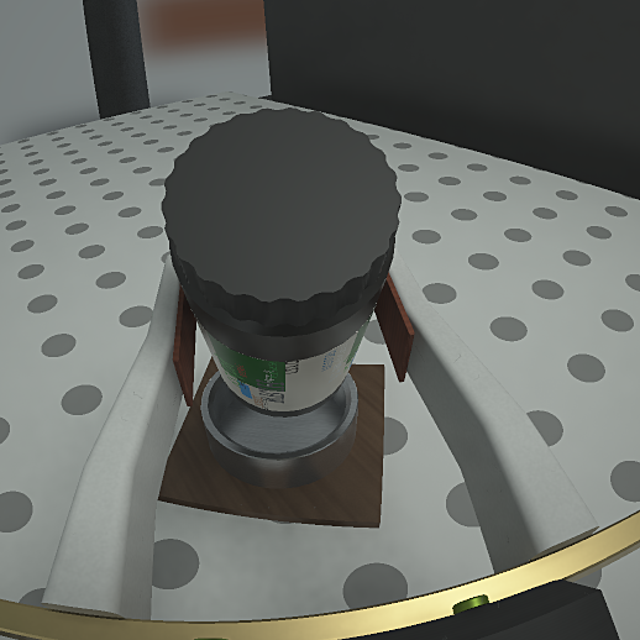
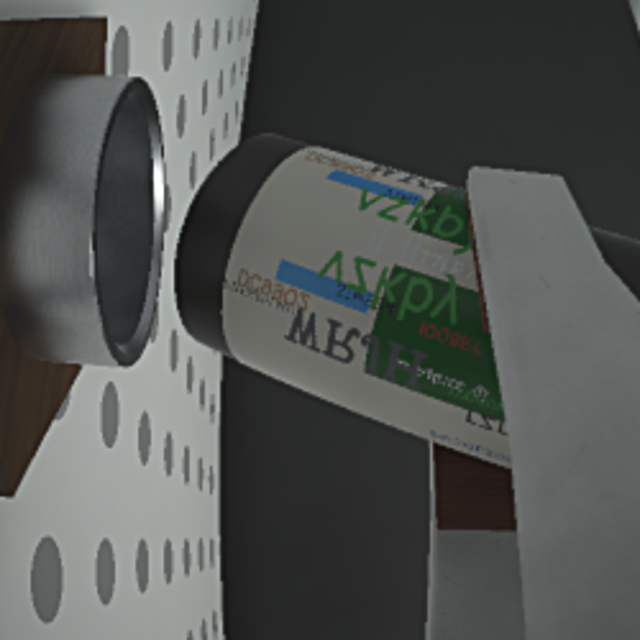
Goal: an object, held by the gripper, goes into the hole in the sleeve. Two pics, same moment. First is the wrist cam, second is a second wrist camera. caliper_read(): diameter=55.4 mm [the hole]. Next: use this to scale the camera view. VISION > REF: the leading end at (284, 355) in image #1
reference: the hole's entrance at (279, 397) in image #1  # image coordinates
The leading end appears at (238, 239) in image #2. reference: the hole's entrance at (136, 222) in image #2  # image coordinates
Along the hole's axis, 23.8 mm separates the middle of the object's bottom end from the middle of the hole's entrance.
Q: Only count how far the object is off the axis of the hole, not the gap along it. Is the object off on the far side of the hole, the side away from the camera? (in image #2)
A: Yes
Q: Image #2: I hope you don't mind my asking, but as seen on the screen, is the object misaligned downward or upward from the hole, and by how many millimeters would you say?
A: Downward, 2.6 mm
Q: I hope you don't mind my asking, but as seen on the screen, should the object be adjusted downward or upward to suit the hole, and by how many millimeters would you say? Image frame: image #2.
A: Upward, 2.6 mm
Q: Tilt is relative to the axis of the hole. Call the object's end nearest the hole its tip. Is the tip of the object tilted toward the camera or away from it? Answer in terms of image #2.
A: away
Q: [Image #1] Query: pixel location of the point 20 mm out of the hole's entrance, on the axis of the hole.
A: (276, 363)
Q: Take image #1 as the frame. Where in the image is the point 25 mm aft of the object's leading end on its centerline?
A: (283, 332)
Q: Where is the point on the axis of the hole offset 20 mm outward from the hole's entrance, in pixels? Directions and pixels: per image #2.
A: (221, 226)
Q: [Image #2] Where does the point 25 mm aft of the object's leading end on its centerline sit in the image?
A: (334, 274)
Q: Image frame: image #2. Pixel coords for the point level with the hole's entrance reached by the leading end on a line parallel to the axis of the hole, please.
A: (137, 234)
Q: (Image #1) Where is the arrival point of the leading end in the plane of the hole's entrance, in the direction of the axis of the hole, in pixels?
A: (286, 396)
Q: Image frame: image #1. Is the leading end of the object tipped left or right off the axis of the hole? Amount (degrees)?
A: 1° left
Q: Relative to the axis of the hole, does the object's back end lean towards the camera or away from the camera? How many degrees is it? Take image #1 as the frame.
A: 30° towards
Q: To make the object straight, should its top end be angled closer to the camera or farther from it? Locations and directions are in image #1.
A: It should be angled farther from the camera.
